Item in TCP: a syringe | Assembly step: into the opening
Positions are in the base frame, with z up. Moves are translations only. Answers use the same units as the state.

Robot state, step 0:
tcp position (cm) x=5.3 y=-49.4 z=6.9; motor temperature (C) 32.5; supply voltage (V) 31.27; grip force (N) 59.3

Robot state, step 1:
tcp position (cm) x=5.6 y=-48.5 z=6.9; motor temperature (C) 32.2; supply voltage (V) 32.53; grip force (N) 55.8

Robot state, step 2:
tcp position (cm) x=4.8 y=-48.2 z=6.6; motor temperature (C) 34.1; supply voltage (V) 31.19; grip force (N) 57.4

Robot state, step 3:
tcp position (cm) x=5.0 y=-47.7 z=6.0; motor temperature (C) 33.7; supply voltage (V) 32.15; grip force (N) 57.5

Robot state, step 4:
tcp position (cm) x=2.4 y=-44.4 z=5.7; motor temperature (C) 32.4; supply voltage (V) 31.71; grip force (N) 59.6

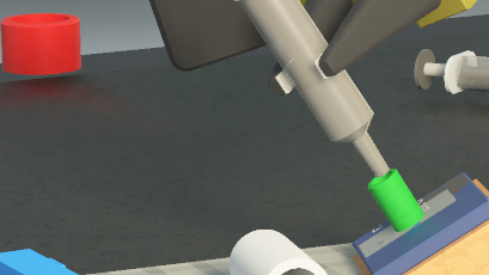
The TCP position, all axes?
x=2.4 y=-44.4 z=5.7
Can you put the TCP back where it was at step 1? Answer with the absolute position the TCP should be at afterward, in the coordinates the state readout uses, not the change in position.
x=5.6 y=-48.5 z=6.9
